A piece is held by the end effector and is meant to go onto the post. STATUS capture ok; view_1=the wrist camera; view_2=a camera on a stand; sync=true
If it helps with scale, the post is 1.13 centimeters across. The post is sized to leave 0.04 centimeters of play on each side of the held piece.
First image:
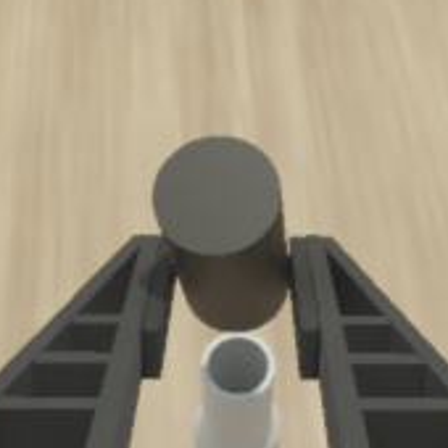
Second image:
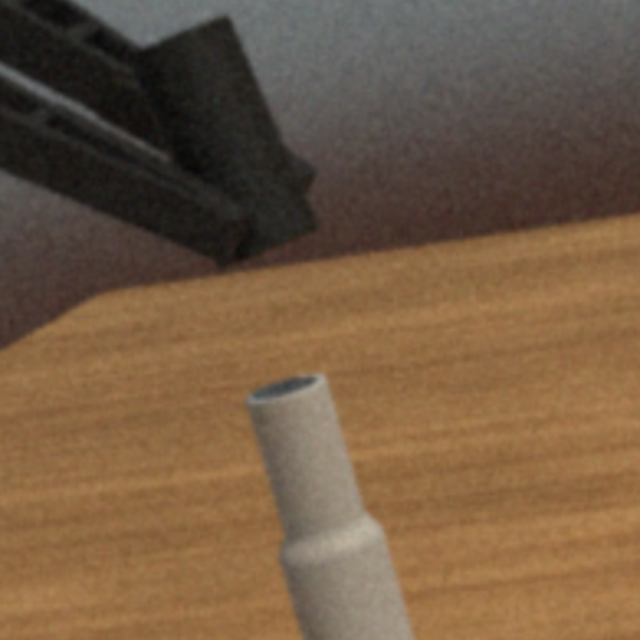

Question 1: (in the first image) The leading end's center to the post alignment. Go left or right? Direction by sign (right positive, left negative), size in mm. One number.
0
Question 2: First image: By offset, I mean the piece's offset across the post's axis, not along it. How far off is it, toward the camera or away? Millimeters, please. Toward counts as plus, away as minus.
-3 mm
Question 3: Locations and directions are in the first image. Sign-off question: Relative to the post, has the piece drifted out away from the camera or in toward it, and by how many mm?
Out away from the camera, 3 mm
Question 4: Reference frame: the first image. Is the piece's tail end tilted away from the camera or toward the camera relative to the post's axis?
Toward
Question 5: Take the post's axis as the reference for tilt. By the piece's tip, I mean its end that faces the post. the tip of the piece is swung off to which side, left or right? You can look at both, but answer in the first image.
right
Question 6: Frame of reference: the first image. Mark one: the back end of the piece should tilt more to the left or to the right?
right
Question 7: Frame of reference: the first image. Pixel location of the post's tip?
(238, 365)
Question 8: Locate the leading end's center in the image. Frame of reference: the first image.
(236, 281)
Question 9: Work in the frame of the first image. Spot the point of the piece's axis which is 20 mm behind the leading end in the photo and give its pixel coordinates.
(224, 227)
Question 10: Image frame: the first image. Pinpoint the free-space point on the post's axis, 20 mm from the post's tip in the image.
(238, 299)
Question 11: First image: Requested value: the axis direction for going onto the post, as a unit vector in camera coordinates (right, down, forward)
[-0.03, 0.61, 0.79]
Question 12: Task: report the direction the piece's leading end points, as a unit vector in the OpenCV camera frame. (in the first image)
[0.05, 0.45, 0.89]
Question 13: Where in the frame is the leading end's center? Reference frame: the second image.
(269, 249)
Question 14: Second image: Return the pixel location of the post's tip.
(285, 388)
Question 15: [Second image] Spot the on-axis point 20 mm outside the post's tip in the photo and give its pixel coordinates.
(243, 245)
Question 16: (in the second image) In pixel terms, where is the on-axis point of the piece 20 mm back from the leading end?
(209, 109)
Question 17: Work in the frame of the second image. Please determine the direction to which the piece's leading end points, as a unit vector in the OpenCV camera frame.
[0.39, 0.92, 0.09]
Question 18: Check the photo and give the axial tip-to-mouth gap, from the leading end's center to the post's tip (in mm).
19 mm
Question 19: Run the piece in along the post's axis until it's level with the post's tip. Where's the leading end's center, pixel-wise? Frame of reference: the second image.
(308, 383)
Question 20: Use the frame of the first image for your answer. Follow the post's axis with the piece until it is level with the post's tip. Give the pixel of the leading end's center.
(235, 344)
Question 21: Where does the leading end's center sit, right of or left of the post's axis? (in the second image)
Right
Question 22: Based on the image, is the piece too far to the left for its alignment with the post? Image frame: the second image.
No
